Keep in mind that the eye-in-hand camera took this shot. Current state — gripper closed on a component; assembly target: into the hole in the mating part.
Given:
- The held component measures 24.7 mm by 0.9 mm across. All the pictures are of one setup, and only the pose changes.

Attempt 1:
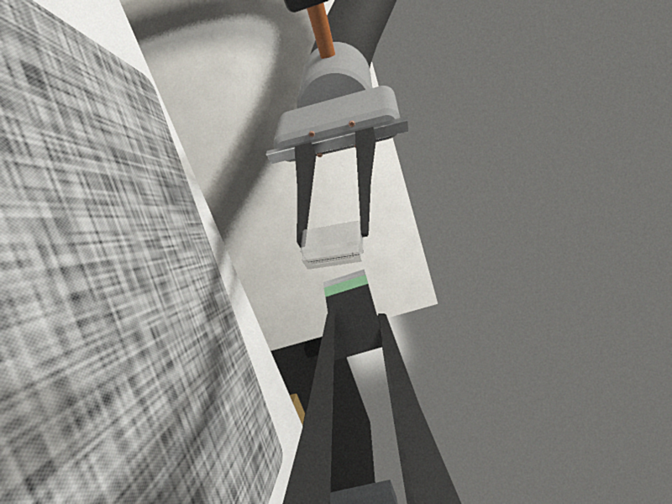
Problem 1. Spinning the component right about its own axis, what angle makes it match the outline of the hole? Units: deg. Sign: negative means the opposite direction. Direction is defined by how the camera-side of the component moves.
1
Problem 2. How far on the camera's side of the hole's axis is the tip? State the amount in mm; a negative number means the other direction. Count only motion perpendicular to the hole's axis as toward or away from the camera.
-0.5
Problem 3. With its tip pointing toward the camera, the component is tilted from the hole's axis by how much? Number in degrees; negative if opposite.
-6
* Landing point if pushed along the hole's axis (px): (343, 261)
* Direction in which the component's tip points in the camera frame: [-0.16, -0.72, 0.67]

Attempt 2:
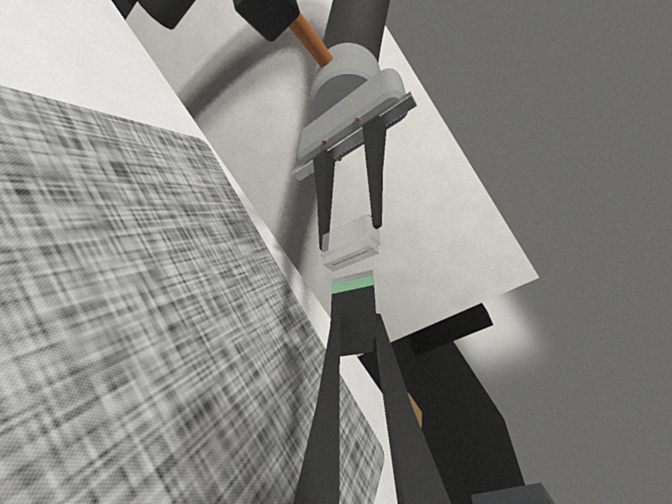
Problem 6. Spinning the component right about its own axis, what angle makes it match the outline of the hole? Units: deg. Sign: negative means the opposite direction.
-14
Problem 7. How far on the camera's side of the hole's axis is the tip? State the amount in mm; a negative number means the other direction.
1.9
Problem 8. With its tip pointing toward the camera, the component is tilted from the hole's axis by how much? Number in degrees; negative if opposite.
-4
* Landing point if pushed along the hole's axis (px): (351, 257)
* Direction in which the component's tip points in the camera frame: [0.01, -0.76, 0.65]
